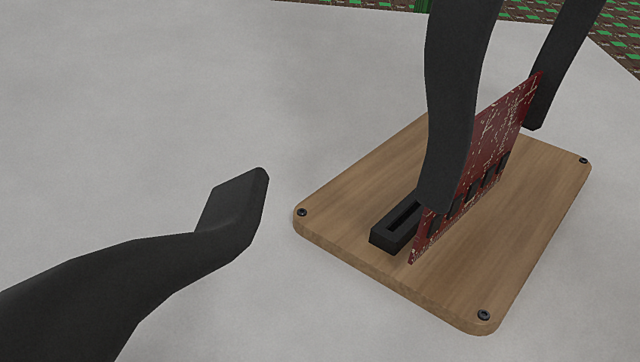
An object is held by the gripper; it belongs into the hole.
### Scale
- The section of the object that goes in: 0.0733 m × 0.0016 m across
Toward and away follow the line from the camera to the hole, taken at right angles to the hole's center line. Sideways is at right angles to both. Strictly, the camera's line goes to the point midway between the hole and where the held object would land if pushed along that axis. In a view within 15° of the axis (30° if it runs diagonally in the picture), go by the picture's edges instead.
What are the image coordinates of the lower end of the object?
[458, 217]
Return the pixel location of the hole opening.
[433, 188]
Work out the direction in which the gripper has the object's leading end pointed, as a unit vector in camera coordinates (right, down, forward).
[-0.11, 0.79, 0.60]
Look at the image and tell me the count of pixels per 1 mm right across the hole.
2.3
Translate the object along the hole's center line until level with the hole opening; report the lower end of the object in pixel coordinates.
[456, 224]
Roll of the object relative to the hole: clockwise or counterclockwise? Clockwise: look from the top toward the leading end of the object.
clockwise
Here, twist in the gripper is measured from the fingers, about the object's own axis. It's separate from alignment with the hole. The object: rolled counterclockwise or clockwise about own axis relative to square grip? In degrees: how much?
0°
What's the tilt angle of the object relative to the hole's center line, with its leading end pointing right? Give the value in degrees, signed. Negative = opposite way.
-2
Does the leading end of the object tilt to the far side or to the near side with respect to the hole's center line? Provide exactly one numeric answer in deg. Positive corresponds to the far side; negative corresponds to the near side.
1
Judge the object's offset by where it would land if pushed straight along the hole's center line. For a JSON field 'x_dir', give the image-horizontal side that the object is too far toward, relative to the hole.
right
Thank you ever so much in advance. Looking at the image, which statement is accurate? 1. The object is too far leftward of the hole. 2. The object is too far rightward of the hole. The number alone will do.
2
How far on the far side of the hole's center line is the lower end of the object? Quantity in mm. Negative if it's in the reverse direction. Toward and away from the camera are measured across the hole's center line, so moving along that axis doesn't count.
-20.4
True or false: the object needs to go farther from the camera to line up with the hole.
True
